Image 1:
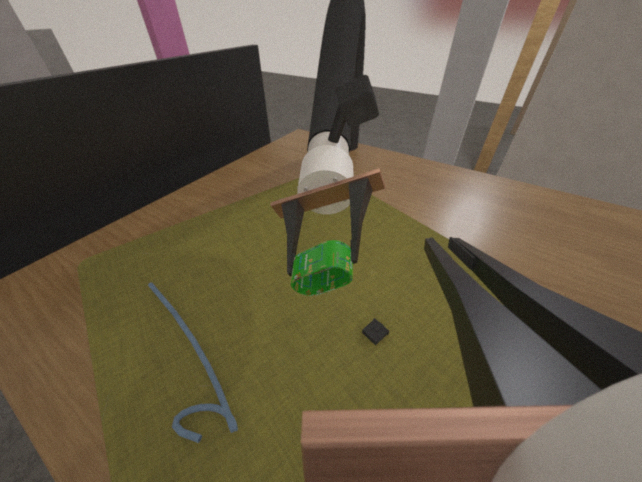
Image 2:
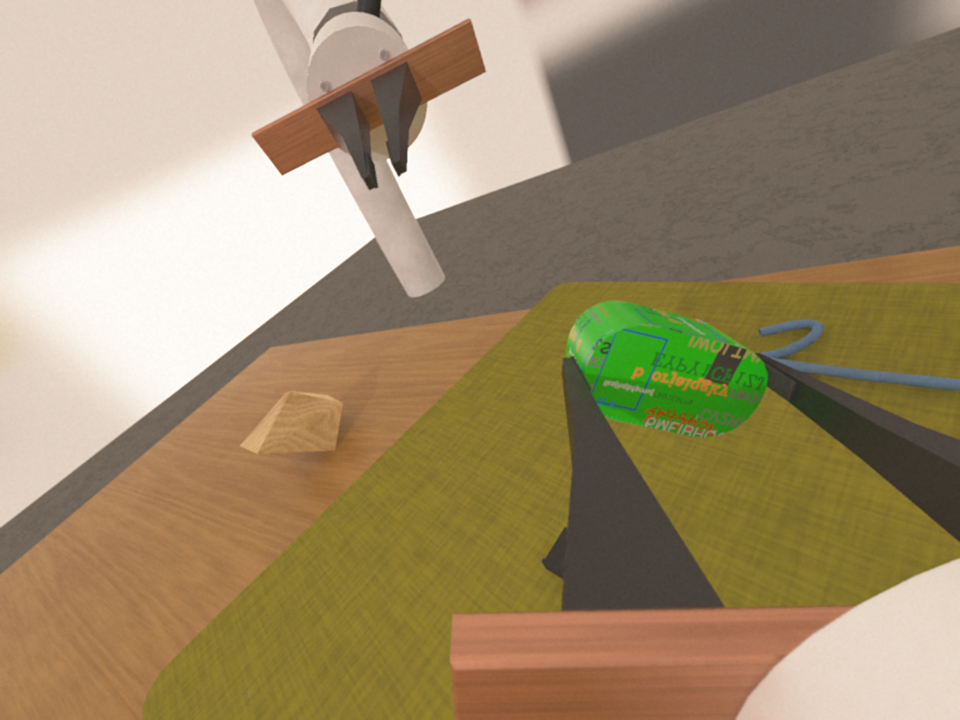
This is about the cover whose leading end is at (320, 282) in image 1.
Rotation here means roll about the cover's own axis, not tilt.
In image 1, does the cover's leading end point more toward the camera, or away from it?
toward
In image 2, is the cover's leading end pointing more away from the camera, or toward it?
away
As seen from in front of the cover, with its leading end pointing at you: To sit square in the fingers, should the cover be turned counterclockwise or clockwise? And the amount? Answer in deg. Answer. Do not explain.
clockwise, 15°
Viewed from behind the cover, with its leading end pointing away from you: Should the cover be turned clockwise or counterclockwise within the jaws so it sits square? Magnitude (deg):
counterclockwise, 15°
